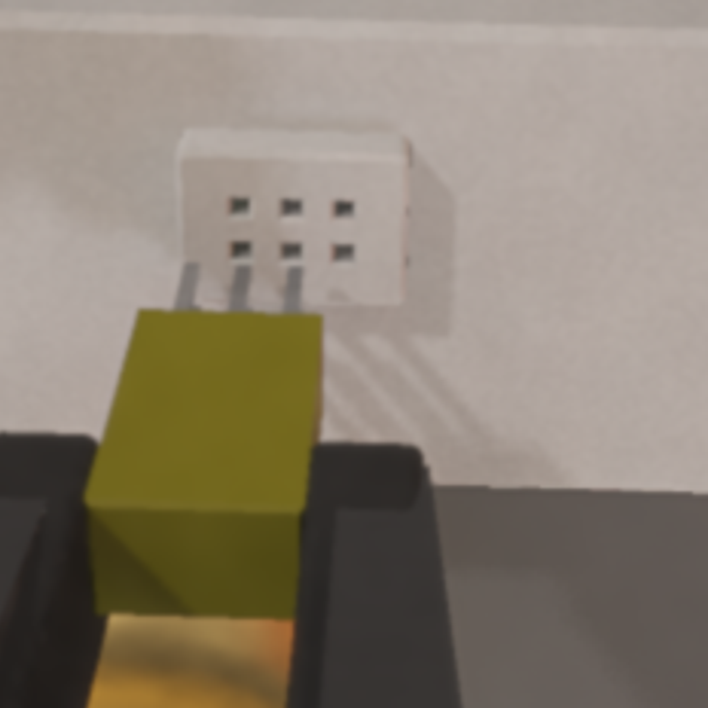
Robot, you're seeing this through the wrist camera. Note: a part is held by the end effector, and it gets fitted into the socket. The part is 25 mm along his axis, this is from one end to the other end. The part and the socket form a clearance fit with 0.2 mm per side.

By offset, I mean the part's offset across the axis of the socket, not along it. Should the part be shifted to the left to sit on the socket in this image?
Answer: No
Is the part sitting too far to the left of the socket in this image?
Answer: Yes
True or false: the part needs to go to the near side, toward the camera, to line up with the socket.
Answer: True
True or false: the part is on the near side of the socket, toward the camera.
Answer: False
